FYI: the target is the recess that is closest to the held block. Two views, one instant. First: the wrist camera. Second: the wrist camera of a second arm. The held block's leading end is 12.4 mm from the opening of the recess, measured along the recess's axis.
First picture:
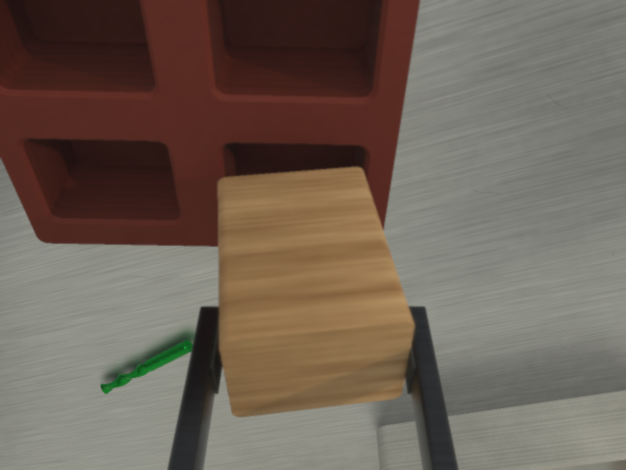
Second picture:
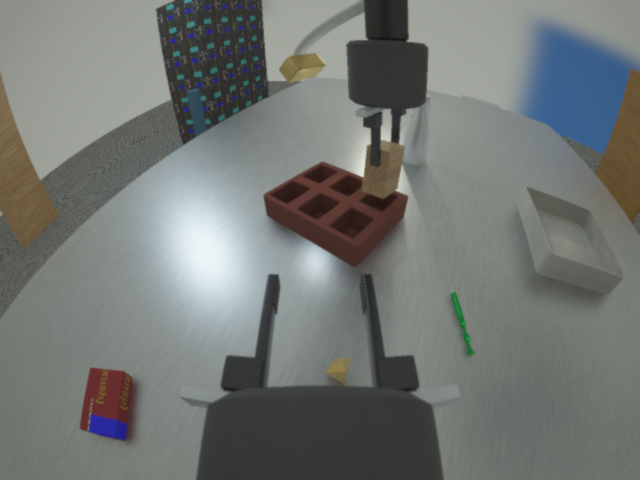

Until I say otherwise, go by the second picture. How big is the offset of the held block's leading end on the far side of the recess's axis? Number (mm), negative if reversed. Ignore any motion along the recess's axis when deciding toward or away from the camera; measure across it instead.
0.5
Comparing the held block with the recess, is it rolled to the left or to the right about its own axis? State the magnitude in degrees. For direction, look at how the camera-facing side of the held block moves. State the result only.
1.4° right
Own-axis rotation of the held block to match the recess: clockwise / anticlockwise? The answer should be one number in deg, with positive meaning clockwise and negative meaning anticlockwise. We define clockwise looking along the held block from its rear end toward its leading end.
1.4
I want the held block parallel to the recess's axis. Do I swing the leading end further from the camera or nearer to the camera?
further
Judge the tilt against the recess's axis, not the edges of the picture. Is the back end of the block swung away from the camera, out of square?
Yes
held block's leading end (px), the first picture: (292, 213)
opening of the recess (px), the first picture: (293, 188)
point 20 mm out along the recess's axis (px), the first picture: (292, 234)
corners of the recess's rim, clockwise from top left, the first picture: (220, 145), (366, 148), (357, 226), (229, 224)
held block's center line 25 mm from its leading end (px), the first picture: (302, 275)
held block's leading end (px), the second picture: (380, 189)
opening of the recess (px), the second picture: (379, 198)
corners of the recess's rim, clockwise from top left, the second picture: (359, 201), (377, 186), (398, 195), (382, 211)
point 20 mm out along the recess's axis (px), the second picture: (381, 184)
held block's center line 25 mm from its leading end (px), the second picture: (383, 169)
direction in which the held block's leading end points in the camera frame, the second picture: [-0.04, 0.81, 0.59]
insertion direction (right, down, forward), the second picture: [0.02, 0.72, 0.69]
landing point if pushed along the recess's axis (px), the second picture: (379, 197)
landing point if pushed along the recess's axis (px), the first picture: (293, 185)
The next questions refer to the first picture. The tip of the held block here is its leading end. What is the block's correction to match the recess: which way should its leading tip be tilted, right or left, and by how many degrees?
Right, 7.4 degrees
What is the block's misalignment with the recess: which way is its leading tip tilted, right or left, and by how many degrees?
Left, 7.4 degrees
